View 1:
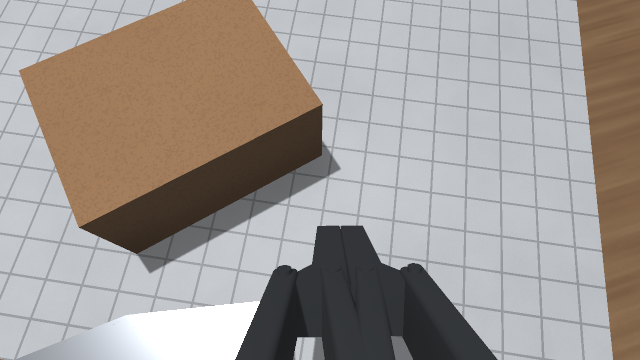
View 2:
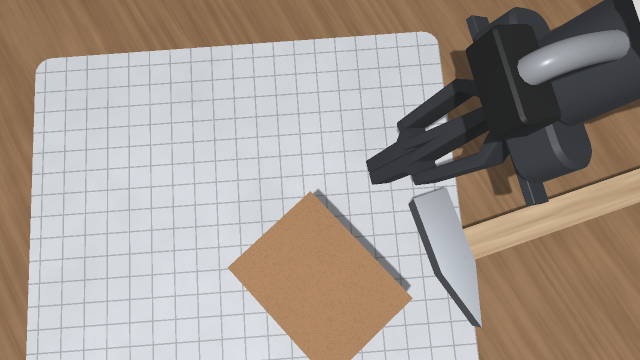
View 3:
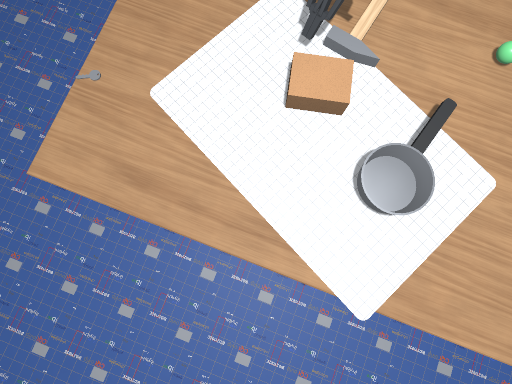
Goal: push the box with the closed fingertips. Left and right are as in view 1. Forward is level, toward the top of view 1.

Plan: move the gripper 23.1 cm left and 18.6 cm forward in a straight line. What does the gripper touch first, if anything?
The box
